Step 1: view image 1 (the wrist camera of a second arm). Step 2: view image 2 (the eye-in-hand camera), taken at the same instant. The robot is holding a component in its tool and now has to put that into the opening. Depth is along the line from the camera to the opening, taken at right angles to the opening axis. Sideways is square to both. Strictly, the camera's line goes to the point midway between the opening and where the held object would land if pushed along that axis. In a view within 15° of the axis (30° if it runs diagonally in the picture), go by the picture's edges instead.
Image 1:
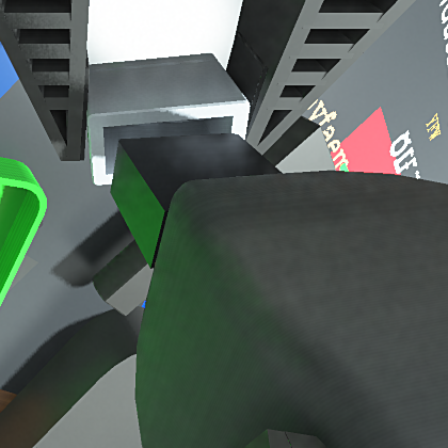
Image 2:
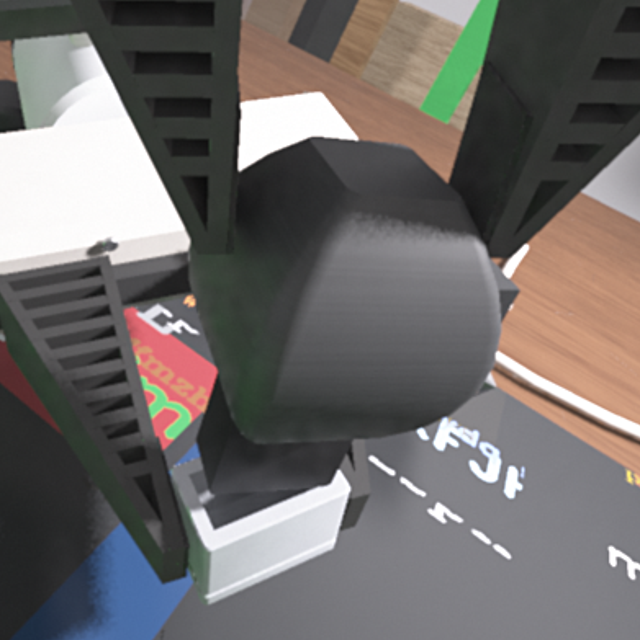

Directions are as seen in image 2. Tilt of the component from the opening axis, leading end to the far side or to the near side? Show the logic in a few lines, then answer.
Leading end at (261, 465)
50 mm back along its center line: (339, 273)
If it were straight, that would be at (284, 290)
The difference has a component of 31.4 px to the far side
At about 4.19 px/mm, that's 31.4 / 4.19 = 7.5 mm
Its back end leans asin(7.5 / 50) = 9° that way, so its leading end points to the near side
Answer: near side
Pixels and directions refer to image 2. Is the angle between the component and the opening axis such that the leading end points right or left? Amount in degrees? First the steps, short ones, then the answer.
Leading end at (261, 465)
50 mm back along its center line: (339, 273)
If it were straight, that would be at (284, 290)
The difference has a component of 54.1 px right
At about 6.24 px/mm, that's 54.1 / 6.24 = 8.7 mm
Its back end leans asin(8.7 / 50) = 10° that way, so its leading end points left
Answer: left, 10°
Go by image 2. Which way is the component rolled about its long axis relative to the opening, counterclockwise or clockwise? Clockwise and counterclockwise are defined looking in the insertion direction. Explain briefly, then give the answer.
Across its leading end, its midline runs from (203, 468) to (315, 462)
Matched to the opening, that would run from (207, 479) to (310, 453)
So it's rolled about 11° clockwise
Answer: clockwise
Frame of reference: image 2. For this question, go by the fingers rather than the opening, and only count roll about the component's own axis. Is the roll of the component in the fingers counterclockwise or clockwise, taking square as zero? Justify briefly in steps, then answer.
Across its leading end, its midline runs from (203, 468) to (315, 462)
Square in the fingers, that would run from (202, 456) to (319, 474)
So it's rolled about 13° counterclockwise
Answer: counterclockwise
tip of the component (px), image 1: (171, 160)
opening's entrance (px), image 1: (166, 146)
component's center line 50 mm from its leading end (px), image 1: (373, 411)
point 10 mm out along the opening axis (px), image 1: (177, 176)
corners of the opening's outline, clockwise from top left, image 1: (103, 127), (233, 115), (227, 165), (105, 174)
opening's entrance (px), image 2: (259, 478)
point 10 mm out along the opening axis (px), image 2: (263, 451)
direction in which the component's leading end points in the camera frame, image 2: [-0.21, 0.84, 0.50]
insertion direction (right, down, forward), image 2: [-0.01, 0.79, 0.61]
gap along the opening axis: 4.8 mm
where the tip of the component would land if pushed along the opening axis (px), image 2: (259, 478)
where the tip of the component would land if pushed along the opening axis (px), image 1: (166, 146)
